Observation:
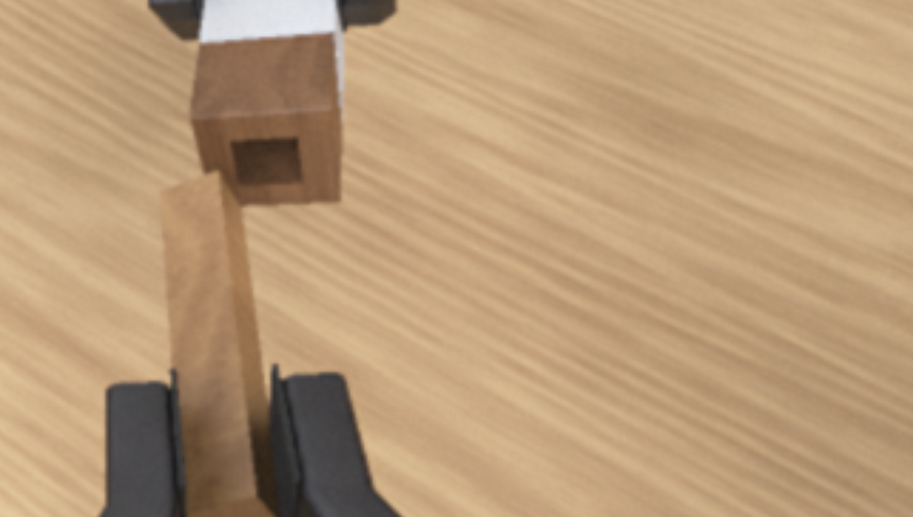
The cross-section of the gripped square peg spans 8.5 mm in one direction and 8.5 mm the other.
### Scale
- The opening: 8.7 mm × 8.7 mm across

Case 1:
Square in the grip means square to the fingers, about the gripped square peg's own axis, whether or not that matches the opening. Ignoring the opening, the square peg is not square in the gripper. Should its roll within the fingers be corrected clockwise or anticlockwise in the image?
Clockwise
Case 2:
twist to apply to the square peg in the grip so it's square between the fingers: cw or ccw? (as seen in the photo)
cw
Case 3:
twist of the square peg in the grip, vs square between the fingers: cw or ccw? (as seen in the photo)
ccw
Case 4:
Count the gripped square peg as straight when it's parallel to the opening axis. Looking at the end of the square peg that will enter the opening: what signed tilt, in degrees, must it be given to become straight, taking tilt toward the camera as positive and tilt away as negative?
2°
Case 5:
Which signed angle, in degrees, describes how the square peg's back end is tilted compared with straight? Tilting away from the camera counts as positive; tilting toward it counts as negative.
-2°
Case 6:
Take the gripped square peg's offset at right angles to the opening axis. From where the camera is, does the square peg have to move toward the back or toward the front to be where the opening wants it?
front
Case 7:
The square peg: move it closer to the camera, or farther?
Closer
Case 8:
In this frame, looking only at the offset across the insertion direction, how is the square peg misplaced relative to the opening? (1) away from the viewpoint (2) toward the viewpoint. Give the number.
1
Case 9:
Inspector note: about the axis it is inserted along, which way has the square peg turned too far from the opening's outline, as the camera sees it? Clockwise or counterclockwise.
counterclockwise
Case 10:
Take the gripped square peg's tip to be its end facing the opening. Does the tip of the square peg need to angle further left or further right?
Further right
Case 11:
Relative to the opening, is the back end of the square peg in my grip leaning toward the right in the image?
Yes
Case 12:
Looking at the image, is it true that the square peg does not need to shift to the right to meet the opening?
No
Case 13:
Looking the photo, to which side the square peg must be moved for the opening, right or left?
Right
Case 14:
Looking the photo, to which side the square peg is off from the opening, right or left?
Left
